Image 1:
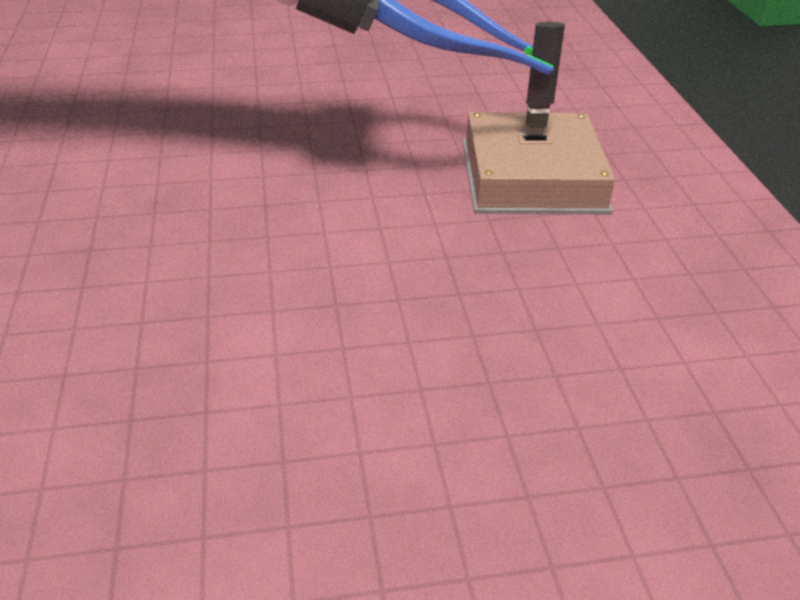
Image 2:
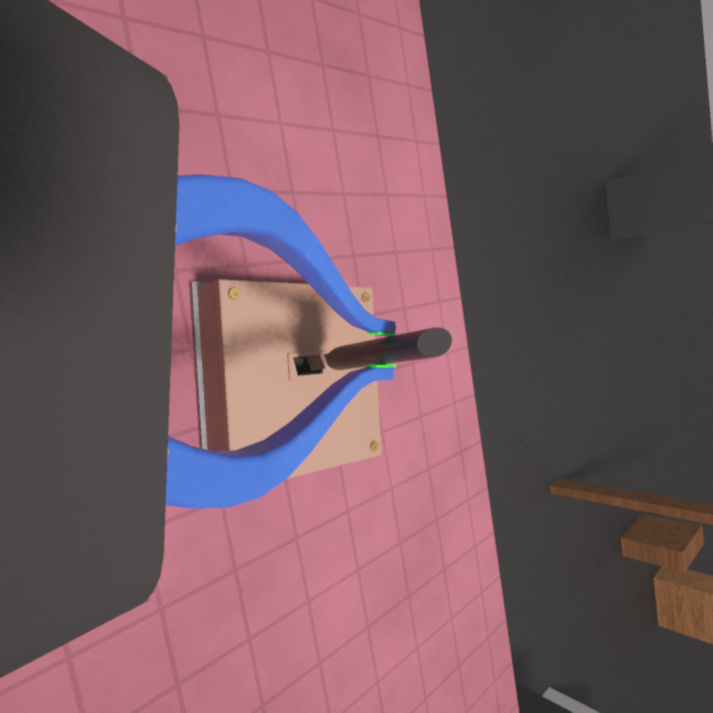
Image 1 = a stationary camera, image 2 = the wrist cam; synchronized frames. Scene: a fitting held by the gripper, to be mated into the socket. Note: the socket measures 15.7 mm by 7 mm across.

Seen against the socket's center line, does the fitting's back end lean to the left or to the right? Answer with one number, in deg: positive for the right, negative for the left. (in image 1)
-1
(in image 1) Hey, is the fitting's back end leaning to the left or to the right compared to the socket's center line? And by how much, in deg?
left, 1 degree
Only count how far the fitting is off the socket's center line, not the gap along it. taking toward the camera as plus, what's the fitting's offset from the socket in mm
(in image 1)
-1.7 mm
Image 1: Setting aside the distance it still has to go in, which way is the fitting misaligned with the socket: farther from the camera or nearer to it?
Farther
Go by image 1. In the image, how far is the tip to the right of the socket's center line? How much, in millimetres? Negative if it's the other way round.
0.2
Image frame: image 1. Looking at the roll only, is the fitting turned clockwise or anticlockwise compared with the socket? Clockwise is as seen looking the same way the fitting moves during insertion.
anticlockwise
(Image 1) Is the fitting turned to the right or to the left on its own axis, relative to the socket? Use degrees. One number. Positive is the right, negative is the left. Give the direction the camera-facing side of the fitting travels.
8
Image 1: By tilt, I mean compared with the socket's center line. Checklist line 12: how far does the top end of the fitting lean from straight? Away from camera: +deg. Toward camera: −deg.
5°
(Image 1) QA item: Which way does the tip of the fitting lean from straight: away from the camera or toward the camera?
The tip leans 5° toward the camera.
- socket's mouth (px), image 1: (535, 137)
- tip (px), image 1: (537, 126)
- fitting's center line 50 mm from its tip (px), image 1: (547, 48)
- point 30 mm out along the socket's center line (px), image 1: (541, 94)
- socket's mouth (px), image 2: (309, 365)
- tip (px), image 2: (320, 361)
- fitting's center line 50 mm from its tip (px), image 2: (403, 347)
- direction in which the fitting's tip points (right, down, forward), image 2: [-0.65, 0.11, 0.75]
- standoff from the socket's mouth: 7.3 mm
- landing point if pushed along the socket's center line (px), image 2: (310, 361)
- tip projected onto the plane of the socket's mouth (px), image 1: (535, 136)
